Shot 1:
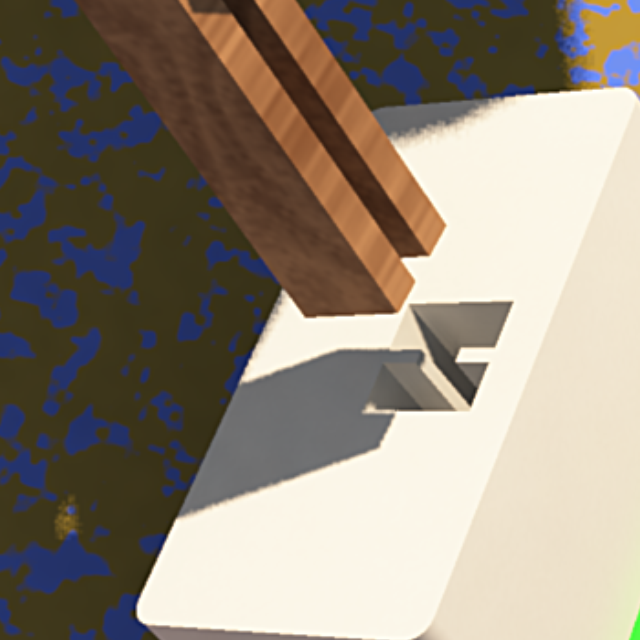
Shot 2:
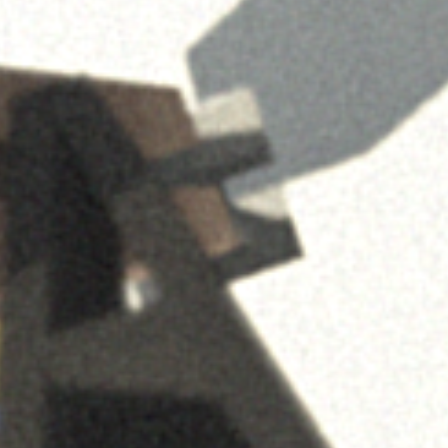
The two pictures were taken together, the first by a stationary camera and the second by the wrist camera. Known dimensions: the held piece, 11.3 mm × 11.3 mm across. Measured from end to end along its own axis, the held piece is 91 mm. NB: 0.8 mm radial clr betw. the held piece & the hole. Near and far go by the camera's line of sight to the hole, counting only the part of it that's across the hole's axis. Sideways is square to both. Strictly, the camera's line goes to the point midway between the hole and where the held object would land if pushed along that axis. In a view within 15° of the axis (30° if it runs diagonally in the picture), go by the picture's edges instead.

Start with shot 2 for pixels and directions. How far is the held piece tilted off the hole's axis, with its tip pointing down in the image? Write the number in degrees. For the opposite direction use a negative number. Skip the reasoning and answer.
-5

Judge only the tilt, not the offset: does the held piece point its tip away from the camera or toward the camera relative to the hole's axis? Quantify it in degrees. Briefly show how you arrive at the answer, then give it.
Tip at (132, 192)
10 mm back along its center line: (95, 195)
If it were straight, that would be at (85, 179)
The difference has a component of 13.1 px toward the camera
At about 14.99 px/mm, that's 13.1 / 14.99 = 0.9 mm
Its tail end leans asin(0.9 / 10) = 5° that way, so its tip points away from the camera
=> Away, 5°

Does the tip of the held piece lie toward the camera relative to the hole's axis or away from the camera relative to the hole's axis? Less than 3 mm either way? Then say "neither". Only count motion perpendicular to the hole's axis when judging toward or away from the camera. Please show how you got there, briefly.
Shot 2: tip at (132, 192), hole at (196, 203)
Shot 1: tip at (375, 271), hole at (438, 355)
Let g be the gap along the axis, d the offset away from shot 2's camera, and s the offset downward in shot 2
s ≈ 0.5 mm
In shot 2 it looks 4.3 mm out along the axis: 0.28 g + 0.96 d - 0.01 s = 4.3
In shot 1 it looks 9.7 mm out along the axis: 0.76 g - 0.64 d + 0.03 s = 9.7
Solving: g = 13.3 mm, d = 0.6 mm
=> neither
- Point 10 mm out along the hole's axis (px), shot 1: (386, 293)
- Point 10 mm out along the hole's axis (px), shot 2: (156, 191)
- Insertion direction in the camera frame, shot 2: [0.37, 0.15, 0.92]
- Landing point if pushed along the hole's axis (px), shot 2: (185, 208)
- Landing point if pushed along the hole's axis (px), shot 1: (445, 355)
